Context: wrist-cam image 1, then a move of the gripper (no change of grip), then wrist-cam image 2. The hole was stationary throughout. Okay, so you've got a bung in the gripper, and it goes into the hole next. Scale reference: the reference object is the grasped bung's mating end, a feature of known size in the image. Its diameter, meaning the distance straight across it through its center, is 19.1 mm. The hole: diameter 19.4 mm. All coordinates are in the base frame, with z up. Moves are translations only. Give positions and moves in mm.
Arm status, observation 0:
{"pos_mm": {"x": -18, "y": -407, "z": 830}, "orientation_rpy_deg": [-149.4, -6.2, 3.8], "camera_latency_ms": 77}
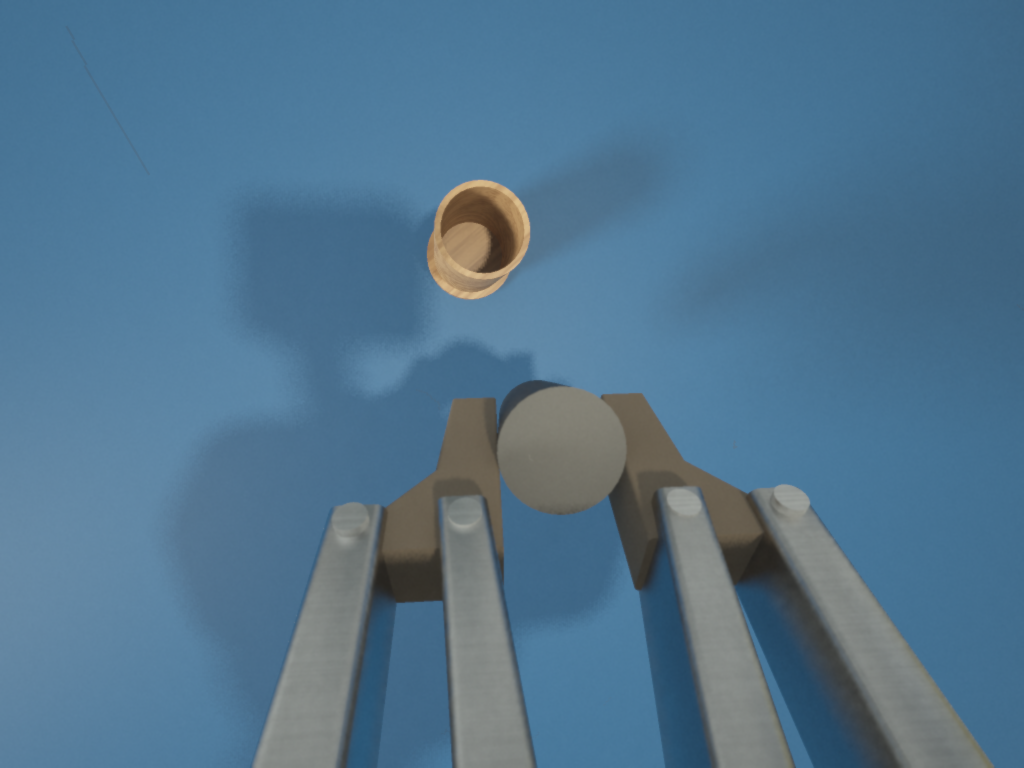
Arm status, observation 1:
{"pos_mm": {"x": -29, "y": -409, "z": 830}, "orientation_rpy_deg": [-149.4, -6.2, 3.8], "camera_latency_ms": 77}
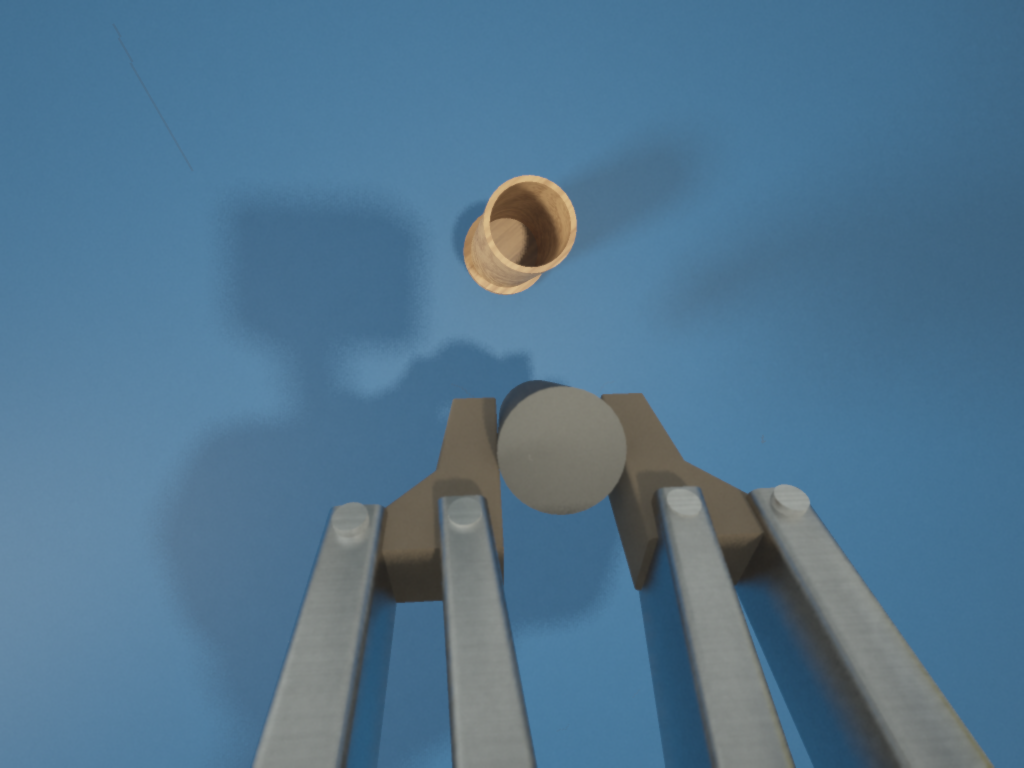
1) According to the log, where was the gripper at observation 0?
{"x": -18, "y": -407, "z": 830}
